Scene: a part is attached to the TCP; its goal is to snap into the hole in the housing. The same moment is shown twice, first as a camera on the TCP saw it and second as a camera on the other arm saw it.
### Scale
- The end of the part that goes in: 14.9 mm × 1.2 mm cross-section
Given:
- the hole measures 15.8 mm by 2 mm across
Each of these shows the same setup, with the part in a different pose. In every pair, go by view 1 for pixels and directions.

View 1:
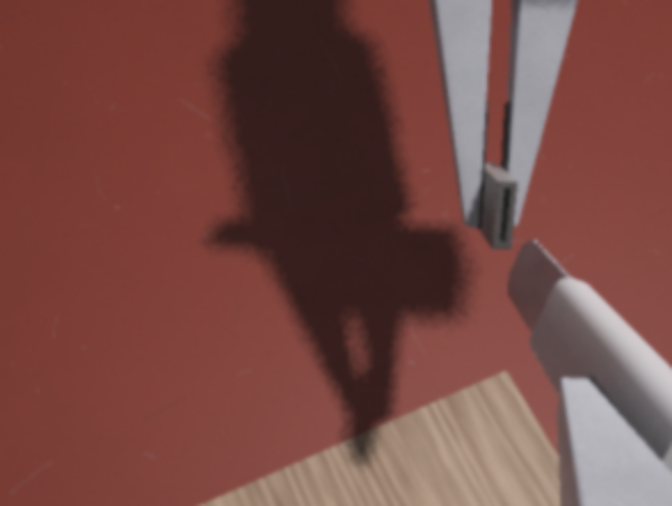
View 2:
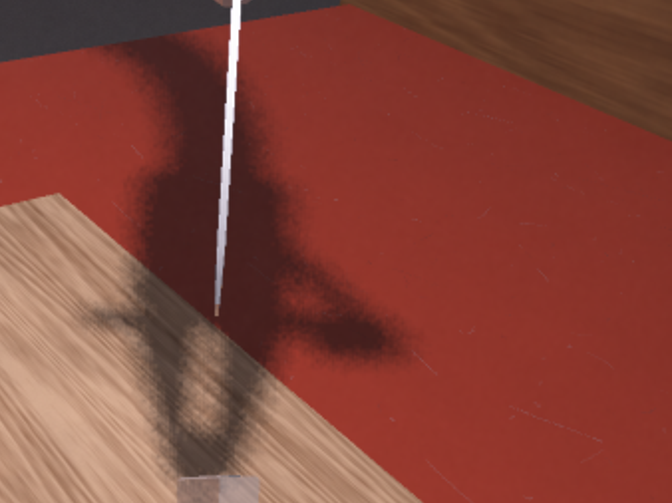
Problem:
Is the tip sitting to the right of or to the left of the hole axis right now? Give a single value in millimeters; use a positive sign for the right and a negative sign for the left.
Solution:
-1
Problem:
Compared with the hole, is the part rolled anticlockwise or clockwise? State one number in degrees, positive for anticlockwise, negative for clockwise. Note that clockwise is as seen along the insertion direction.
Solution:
-19.3
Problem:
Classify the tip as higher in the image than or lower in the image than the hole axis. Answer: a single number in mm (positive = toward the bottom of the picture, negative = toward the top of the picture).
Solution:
7
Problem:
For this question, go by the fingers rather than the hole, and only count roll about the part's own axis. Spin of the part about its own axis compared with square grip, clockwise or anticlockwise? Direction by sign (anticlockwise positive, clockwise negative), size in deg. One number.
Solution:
-19.3
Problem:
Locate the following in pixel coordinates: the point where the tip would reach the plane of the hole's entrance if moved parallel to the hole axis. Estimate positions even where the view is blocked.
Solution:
[499, 238]
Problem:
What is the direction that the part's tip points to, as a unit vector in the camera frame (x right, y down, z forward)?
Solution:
[-0.01, -0.34, 0.94]

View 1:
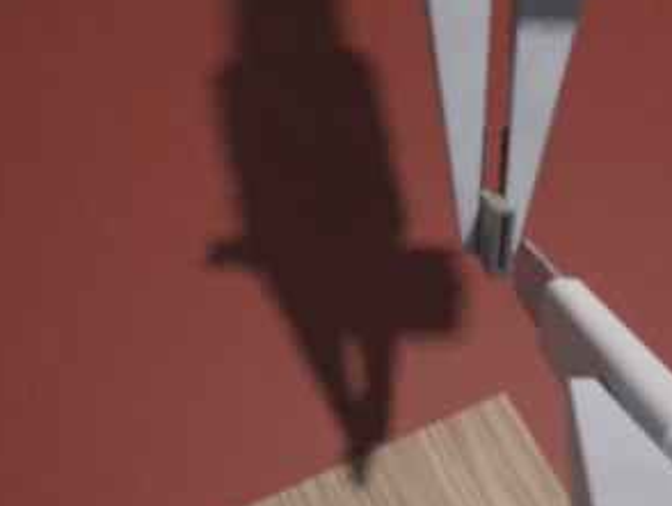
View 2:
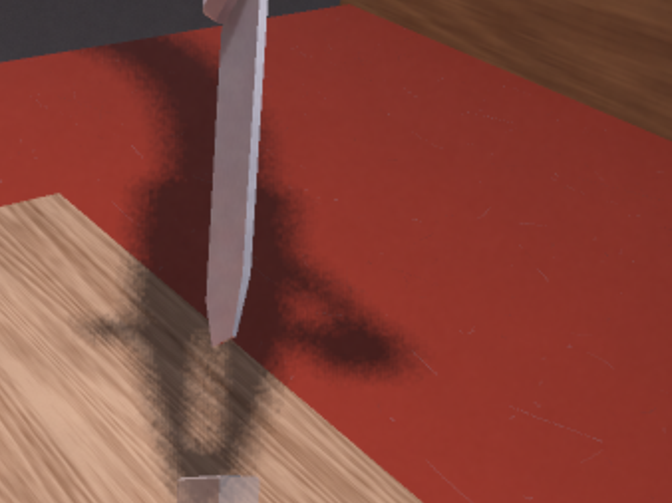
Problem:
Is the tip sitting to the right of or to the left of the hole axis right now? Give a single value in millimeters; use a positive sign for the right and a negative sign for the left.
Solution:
0
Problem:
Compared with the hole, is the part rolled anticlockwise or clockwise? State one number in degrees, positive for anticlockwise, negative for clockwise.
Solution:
0.0
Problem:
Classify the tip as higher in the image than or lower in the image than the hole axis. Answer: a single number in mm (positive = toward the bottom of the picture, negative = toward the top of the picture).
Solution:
0
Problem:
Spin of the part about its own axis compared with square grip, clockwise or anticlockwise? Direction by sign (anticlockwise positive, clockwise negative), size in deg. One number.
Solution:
0.0
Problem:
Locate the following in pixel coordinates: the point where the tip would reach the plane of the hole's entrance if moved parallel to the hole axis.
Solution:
[502, 244]
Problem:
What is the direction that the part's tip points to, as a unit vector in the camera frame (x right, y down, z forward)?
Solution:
[-0.01, -0.34, 0.94]

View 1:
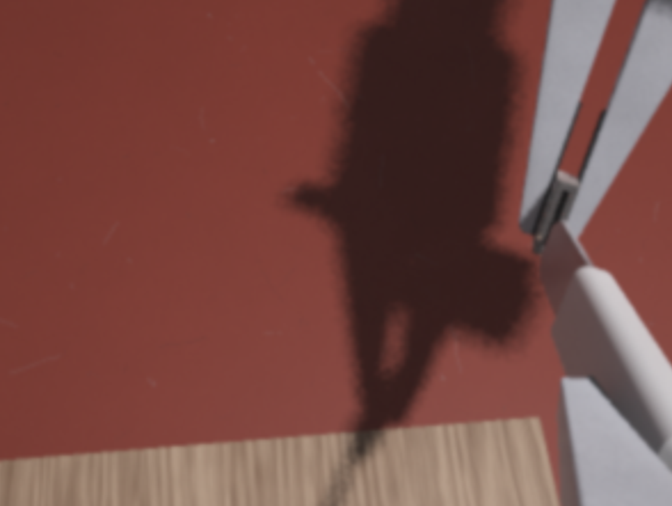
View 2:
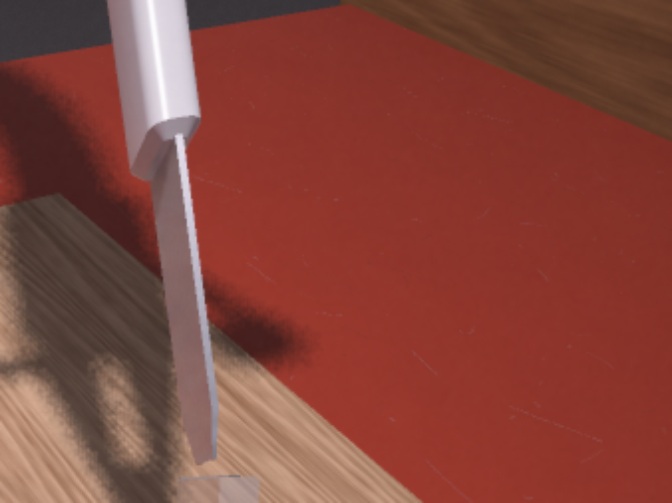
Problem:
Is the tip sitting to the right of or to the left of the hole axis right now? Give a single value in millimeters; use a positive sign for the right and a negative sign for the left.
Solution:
-2
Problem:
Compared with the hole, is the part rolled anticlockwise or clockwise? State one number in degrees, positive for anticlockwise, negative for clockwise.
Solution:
-0.9
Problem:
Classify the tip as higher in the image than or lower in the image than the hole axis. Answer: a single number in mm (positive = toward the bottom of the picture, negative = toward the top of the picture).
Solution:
5
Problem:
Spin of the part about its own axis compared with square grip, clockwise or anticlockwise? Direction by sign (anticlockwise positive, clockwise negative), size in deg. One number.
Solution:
-14.8
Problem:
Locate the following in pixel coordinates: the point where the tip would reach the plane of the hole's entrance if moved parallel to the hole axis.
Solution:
[547, 239]
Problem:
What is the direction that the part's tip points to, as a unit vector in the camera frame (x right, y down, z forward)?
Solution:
[0.07, -0.40, 0.92]

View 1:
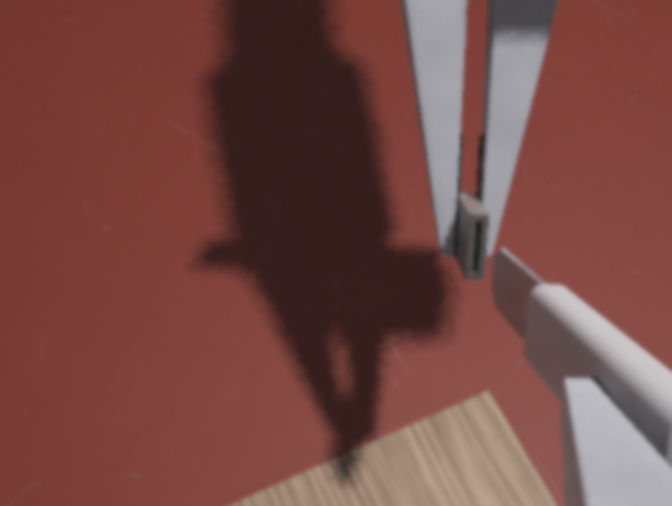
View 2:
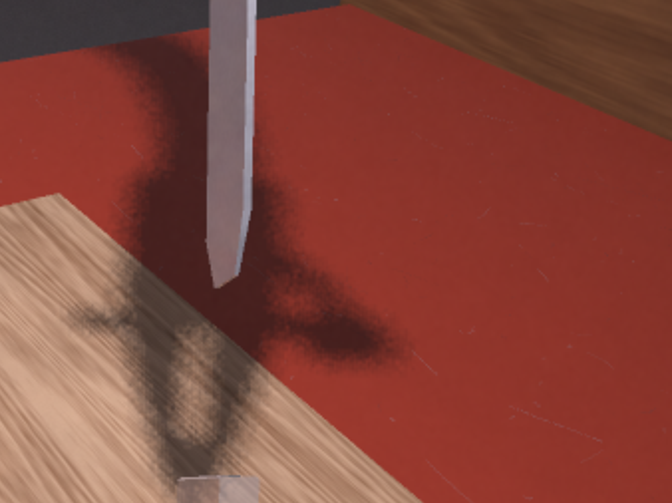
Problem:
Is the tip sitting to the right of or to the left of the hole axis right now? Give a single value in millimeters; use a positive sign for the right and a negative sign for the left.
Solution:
0
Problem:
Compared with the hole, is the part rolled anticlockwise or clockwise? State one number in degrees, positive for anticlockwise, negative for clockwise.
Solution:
0.0
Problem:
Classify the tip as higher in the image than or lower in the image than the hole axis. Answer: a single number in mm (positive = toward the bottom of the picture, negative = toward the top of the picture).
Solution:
0
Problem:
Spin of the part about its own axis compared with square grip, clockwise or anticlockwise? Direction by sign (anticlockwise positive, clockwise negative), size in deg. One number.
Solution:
0.0
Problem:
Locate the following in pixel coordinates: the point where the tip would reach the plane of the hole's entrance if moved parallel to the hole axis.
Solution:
[477, 247]
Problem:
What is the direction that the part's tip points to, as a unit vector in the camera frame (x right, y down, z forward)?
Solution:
[-0.07, -0.31, 0.95]

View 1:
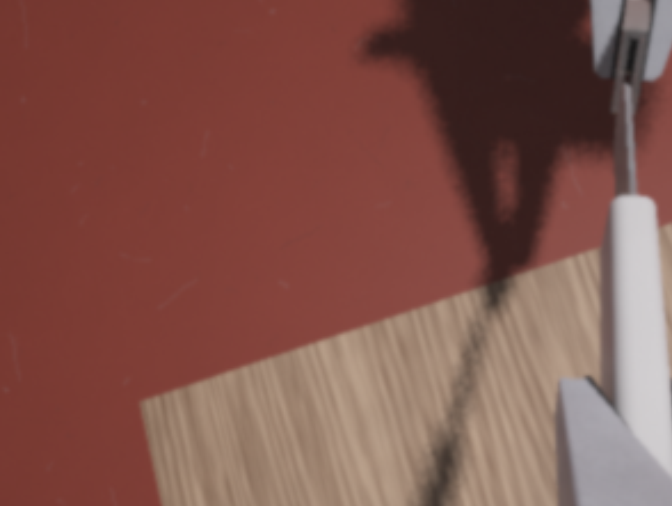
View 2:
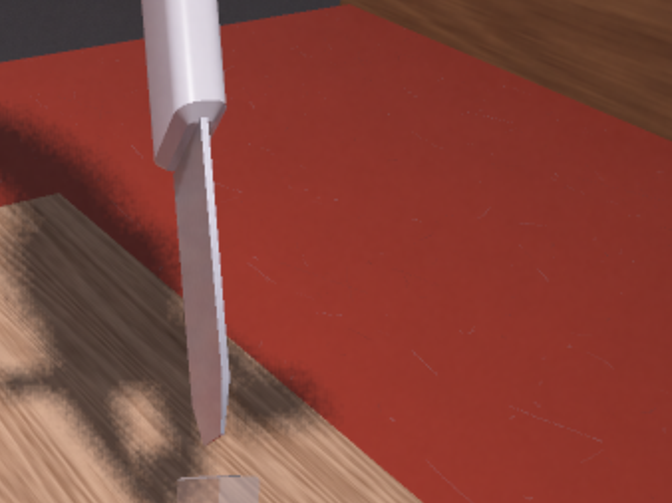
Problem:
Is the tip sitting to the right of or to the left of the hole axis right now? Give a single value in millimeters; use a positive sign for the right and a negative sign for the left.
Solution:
-1
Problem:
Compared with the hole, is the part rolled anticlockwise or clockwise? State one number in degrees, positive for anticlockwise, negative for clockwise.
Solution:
-1.2
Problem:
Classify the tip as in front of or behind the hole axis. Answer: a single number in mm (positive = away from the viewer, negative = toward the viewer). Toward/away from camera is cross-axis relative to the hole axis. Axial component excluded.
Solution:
4
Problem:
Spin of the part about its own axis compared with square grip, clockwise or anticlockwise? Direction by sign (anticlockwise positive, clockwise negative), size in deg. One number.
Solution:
4.5
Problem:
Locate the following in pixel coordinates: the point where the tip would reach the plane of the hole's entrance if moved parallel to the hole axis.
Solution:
[621, 91]
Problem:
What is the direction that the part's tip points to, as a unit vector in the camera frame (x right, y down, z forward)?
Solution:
[0.19, -0.70, 0.68]

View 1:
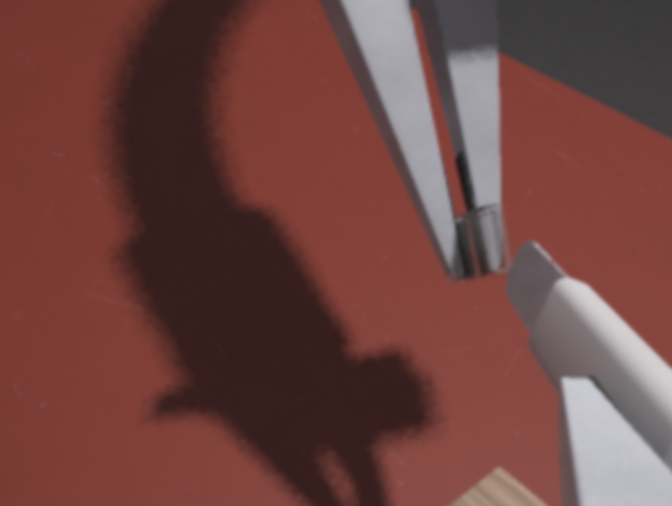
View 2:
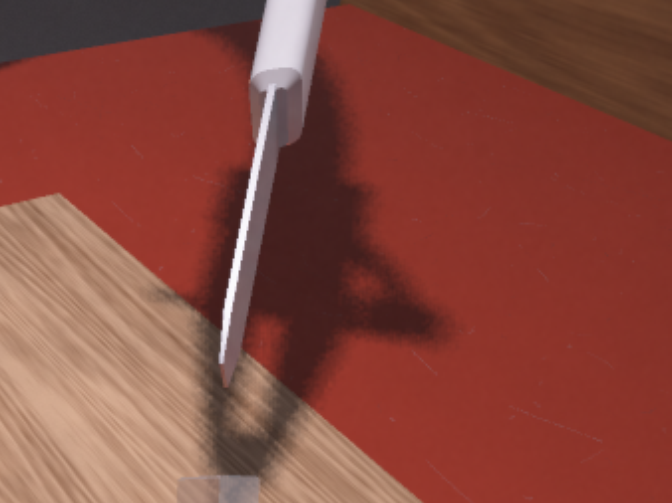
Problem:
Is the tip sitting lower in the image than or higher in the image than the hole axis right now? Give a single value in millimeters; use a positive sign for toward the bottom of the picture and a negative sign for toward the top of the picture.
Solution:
7
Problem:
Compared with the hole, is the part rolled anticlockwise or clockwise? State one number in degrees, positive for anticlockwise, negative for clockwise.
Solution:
-28.3
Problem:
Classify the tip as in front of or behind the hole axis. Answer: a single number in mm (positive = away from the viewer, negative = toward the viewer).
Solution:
-3
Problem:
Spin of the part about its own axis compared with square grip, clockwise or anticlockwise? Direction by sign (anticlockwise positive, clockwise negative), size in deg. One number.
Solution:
-18.4
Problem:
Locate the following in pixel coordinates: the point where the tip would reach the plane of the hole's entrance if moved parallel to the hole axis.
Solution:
[492, 266]
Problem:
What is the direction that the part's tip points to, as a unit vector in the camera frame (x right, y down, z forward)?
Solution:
[-0.01, -0.34, 0.94]
